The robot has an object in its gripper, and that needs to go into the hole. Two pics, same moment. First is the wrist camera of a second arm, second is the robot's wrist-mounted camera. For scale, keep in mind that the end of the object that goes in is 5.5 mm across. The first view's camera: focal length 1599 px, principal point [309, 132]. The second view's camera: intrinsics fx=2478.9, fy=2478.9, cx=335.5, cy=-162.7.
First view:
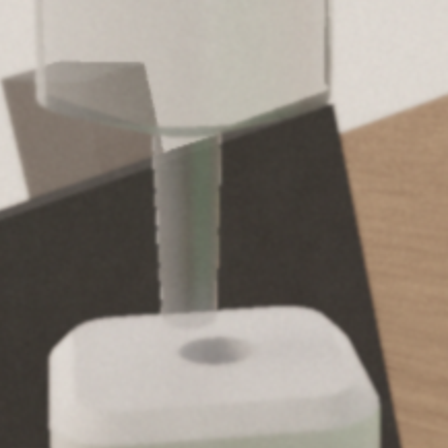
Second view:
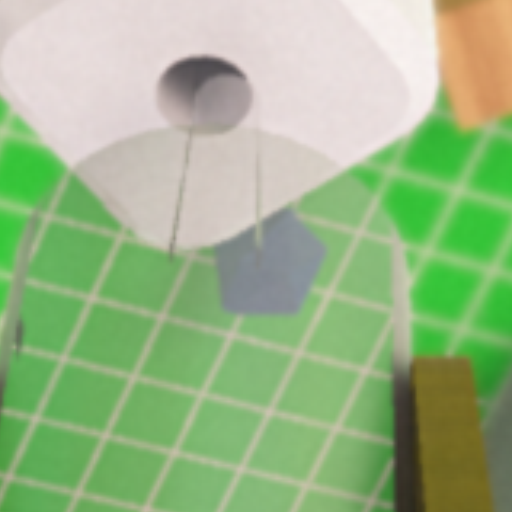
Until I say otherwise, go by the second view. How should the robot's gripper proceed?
Move the object 1.6 mm to the left and 1.6 mm further from the camera. Then slide it straight in.
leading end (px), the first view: [189, 320]
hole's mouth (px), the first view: [217, 350]
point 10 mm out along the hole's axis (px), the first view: [214, 235]
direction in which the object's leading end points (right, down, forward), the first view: [0.00, 0.97, 0.23]
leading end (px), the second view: [227, 102]
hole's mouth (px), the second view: [203, 96]
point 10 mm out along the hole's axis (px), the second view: [197, 185]
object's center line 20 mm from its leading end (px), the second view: [211, 295]
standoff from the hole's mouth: 2.9 mm
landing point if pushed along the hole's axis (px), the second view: [229, 77]
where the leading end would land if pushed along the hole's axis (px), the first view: [190, 353]
